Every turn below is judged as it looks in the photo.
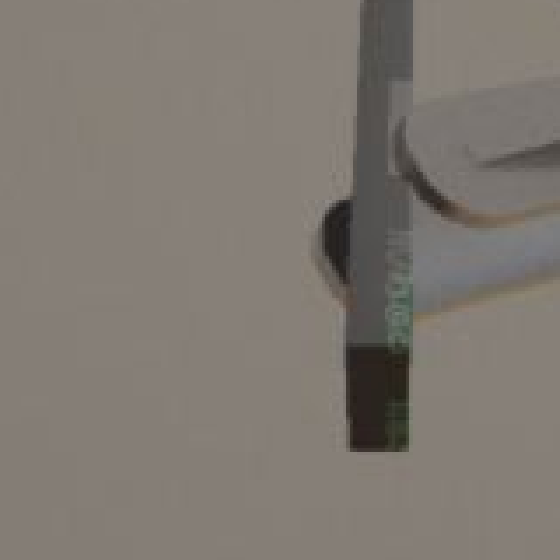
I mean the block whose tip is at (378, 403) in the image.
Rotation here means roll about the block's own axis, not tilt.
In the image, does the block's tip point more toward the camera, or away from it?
toward

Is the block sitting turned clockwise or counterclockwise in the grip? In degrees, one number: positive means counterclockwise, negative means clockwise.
31

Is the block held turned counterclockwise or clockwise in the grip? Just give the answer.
counterclockwise
